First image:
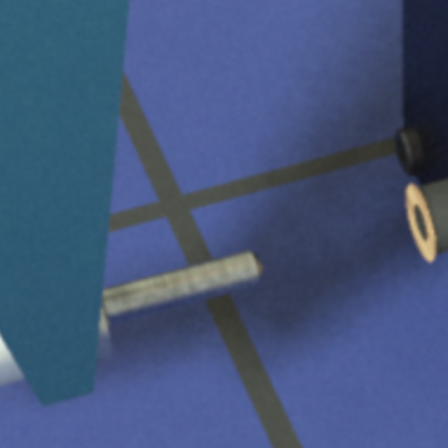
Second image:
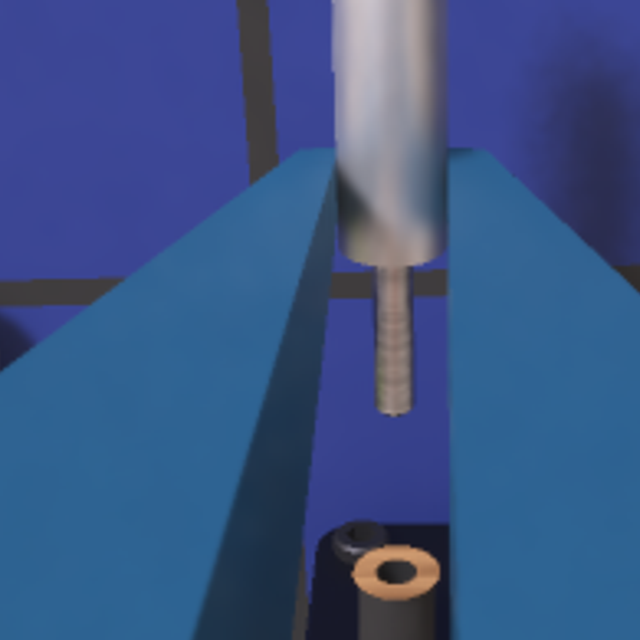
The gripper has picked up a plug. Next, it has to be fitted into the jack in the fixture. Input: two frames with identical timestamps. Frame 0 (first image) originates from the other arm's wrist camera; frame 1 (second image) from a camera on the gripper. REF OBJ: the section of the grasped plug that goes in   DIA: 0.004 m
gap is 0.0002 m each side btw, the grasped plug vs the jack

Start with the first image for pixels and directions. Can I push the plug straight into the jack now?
Yes. It's lined up and straight, so guide it straight in.
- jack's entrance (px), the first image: [421, 222]
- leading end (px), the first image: [259, 265]
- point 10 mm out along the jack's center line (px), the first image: [337, 244]
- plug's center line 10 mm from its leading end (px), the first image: [171, 289]
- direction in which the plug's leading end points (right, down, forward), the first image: [0.92, -0.28, 0.27]
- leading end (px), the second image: [394, 409]
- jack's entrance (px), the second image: [396, 572]
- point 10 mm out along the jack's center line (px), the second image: [395, 489]
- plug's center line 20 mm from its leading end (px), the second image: [392, 224]
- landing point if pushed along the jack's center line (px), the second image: [396, 572]
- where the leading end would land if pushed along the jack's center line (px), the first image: [421, 222]
